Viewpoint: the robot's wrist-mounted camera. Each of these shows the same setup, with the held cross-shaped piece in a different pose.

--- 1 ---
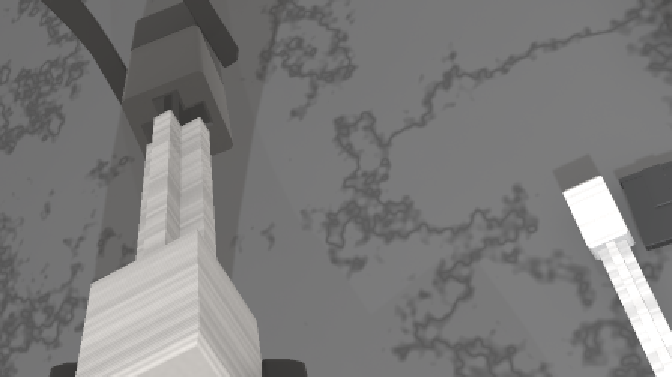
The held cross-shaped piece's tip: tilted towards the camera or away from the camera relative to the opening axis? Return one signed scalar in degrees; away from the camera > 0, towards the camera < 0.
-3

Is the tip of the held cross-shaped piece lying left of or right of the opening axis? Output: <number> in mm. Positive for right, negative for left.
0.1

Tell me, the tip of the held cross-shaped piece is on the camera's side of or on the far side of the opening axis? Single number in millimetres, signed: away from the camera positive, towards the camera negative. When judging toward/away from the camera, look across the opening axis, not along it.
0.1

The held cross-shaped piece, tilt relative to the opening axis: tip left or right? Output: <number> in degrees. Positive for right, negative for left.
1
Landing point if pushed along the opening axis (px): (178, 125)

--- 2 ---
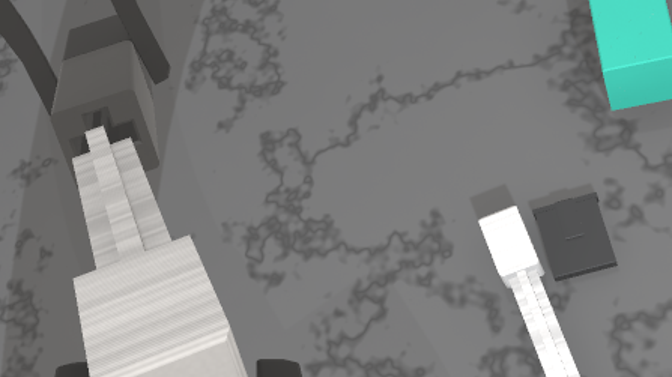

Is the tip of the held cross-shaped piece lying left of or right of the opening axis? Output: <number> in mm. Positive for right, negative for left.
-0.2

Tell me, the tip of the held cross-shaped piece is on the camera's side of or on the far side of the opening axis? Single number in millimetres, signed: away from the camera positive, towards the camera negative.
-0.2

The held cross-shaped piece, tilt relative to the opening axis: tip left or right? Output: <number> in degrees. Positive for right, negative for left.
-7
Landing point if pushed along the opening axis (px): (104, 140)

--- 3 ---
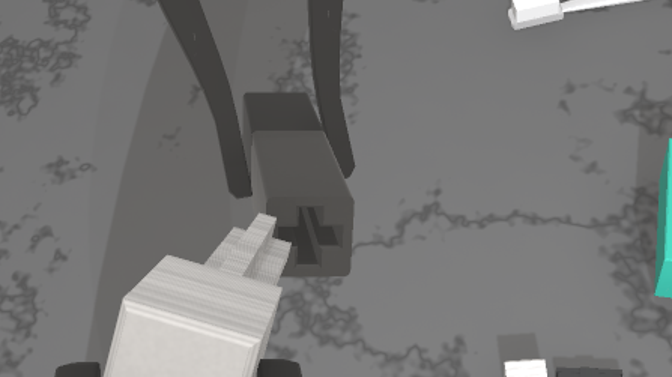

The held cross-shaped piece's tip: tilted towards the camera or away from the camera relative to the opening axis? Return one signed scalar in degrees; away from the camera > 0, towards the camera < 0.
16

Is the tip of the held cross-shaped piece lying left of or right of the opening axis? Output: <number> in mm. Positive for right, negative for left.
-9.1

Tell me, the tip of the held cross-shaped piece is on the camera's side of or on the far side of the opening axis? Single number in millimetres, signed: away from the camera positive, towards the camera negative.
-2.3

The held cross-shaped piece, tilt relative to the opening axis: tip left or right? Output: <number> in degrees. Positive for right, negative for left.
7
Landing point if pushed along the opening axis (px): (259, 237)

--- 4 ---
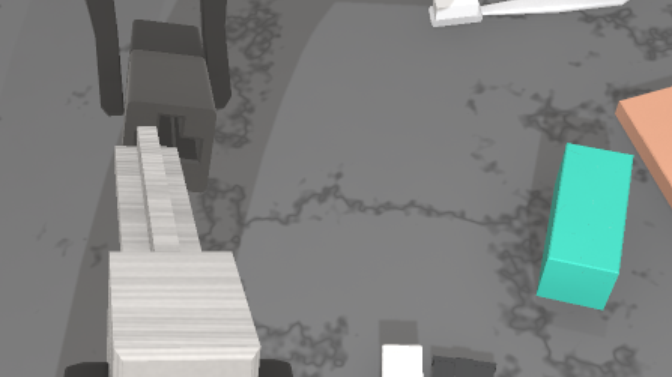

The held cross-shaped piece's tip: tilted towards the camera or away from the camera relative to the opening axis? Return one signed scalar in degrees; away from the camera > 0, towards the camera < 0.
0

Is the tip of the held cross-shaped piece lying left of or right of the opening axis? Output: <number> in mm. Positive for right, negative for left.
-4.1

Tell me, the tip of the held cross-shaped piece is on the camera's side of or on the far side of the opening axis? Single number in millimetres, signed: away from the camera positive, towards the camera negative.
-0.2

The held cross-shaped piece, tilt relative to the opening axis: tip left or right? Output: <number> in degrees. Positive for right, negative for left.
-3
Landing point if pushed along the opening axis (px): (145, 147)
